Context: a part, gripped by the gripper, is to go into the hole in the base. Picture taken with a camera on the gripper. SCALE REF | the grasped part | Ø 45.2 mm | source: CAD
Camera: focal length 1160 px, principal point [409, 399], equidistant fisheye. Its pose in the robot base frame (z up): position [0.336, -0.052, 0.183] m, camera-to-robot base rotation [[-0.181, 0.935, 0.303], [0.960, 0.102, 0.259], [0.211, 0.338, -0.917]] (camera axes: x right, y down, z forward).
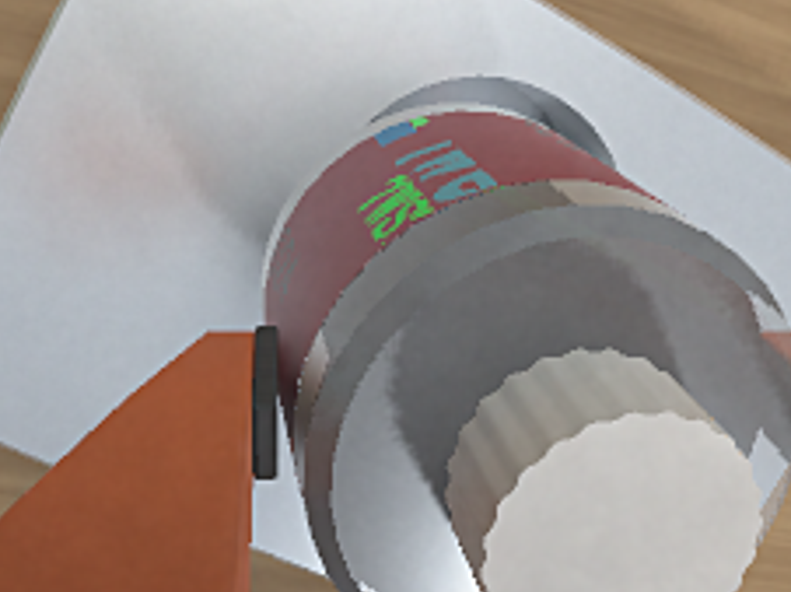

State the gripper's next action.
Swing the part's rear end 4° toward the top of the picture, pivoting on its leading end. Shift the part 10.6 mm to the right. Then push it straight in.
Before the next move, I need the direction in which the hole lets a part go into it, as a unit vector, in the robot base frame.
[0.00, 0.00, -1.00]
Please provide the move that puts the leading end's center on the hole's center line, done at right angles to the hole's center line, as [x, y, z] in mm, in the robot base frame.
[-2.2, 10.3, 0.0]
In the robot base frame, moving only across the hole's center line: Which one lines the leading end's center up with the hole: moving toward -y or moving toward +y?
+y
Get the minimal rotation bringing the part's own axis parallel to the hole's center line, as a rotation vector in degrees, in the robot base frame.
[0, -4, 0]
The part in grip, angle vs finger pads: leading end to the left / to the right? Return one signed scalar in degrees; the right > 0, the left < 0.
-5
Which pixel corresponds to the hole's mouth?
[478, 238]
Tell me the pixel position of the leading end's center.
[446, 284]
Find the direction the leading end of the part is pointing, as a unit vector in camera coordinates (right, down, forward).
[-0.19, -0.41, 0.89]
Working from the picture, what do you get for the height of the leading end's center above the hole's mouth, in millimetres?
23.6
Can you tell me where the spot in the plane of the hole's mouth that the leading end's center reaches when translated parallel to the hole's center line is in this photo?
[405, 242]
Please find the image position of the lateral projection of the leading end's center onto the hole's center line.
[528, 278]
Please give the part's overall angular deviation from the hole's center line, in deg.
4
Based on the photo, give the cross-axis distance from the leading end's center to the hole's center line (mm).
10.6
